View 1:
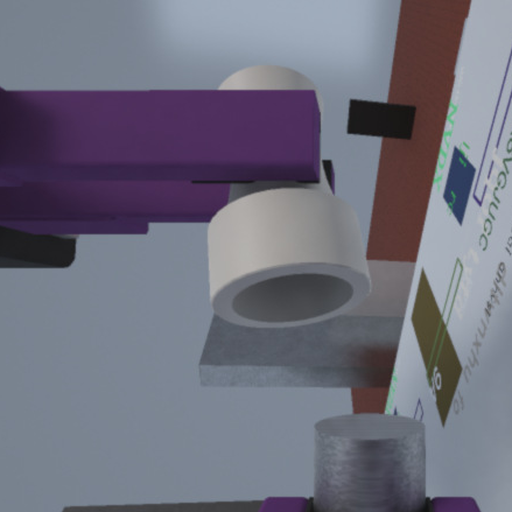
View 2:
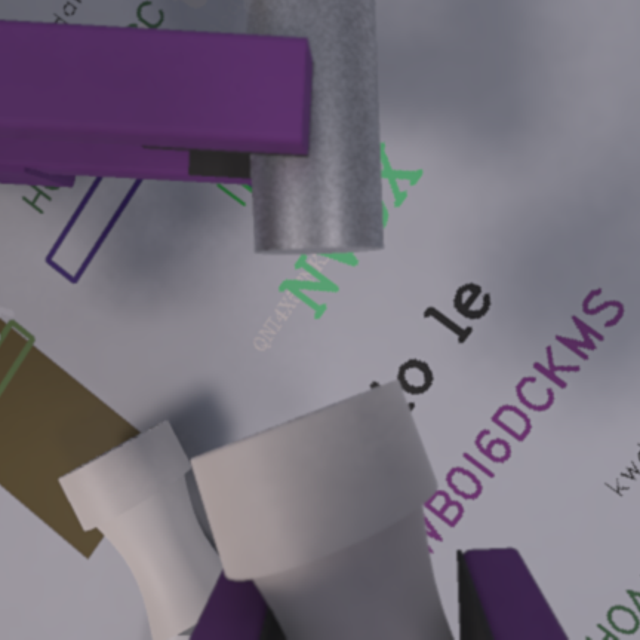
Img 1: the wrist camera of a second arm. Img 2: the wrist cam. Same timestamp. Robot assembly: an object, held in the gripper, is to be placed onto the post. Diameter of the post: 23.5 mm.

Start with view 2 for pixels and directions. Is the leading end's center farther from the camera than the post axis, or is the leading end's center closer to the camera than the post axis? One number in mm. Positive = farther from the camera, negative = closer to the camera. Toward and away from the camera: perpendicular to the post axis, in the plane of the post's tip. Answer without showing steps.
-15.6
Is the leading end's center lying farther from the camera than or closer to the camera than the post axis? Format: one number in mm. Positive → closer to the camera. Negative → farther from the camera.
15.6
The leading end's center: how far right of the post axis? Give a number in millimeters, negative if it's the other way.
-4.7
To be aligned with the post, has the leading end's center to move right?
Yes
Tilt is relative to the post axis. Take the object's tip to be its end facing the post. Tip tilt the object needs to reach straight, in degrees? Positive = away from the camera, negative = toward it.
-13°
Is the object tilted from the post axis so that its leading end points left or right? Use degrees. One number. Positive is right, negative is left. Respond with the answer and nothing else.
-17
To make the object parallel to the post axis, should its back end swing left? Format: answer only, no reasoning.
Yes
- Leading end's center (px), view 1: [294, 300]
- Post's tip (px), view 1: [369, 424]
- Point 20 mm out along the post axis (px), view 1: [369, 330]
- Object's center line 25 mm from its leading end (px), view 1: [281, 202]
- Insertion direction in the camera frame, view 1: [0.00, 1.00, -0.09]
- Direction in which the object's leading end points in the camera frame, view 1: [0.18, 0.90, -0.40]
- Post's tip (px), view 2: [319, 251]
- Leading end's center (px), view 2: [297, 417]
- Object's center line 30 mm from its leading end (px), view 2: [365, 614]
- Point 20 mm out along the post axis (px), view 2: [324, 360]
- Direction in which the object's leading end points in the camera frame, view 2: [-0.35, -0.92, 0.17]
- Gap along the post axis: 26.4 mm
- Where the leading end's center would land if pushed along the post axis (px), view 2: [291, 247]
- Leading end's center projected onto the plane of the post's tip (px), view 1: [292, 428]
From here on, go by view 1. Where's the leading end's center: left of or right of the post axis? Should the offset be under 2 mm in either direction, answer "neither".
Left
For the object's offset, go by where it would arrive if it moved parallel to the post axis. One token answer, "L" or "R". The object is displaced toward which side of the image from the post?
L
